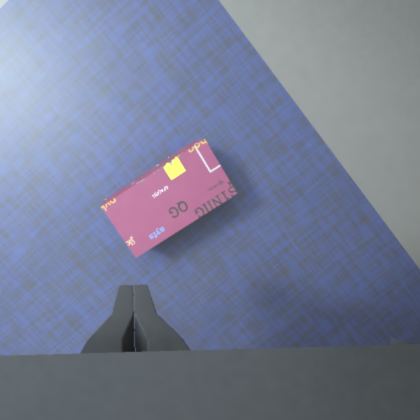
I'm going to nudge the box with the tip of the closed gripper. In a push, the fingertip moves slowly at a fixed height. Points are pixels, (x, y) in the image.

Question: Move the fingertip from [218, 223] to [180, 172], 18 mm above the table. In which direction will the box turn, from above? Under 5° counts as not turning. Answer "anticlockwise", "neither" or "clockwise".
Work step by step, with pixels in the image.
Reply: In the image, it goes mostly up.
The center of mass is at [165, 196].
The push's line passes right of the center of mass.
Pushing up, right of the center of mass, turns it counterclockwise.
Answer: anticlockwise
